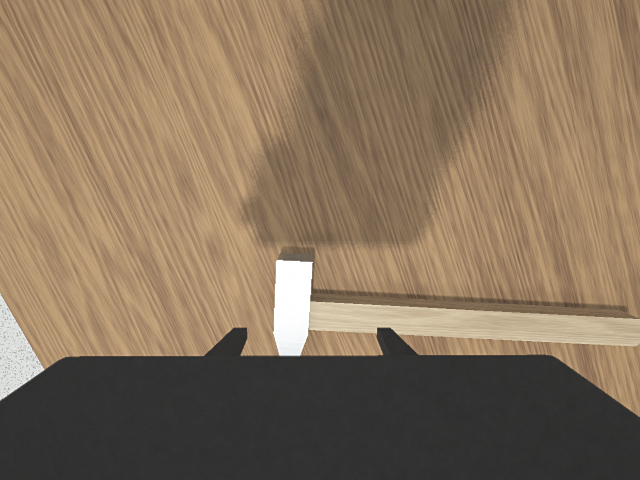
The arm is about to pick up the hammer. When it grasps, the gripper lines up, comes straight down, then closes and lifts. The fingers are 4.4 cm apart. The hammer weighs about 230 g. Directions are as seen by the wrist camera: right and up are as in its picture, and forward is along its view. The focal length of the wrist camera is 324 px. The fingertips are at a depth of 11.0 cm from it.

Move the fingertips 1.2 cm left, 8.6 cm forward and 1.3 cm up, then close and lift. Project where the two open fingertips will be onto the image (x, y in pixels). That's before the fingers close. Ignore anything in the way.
(260, 270) and (332, 270)

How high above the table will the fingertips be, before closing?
0.8 cm

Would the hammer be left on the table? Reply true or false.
false

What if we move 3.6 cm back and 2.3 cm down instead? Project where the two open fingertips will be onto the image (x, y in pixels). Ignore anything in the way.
(212, 476) and (403, 473)
